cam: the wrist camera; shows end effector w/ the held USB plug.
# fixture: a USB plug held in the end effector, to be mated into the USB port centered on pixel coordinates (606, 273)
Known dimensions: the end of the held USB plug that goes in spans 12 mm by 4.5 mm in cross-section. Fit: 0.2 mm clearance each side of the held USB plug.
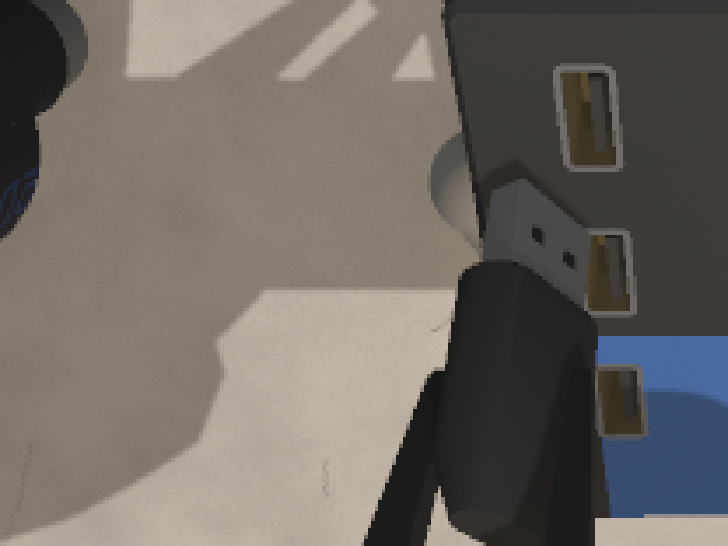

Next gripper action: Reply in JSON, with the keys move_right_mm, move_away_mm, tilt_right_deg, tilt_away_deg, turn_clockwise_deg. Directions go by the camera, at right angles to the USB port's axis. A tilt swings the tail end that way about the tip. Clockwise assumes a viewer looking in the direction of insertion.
{"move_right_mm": 8.0, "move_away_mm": 10.8, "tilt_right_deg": -3, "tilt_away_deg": -11, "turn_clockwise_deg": 32}
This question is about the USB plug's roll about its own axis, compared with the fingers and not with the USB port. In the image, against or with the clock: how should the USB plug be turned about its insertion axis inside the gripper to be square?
with the clock
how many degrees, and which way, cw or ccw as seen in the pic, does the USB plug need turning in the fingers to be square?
32° cw
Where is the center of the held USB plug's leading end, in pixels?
(543, 212)
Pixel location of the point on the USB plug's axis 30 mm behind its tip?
(511, 458)
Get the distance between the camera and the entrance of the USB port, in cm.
16.5 cm
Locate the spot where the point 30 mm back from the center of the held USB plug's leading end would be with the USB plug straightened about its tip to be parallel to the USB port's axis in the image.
(501, 421)
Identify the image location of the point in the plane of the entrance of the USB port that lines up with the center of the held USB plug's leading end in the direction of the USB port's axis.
(546, 192)
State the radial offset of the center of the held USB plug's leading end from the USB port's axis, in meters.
0.0134 m
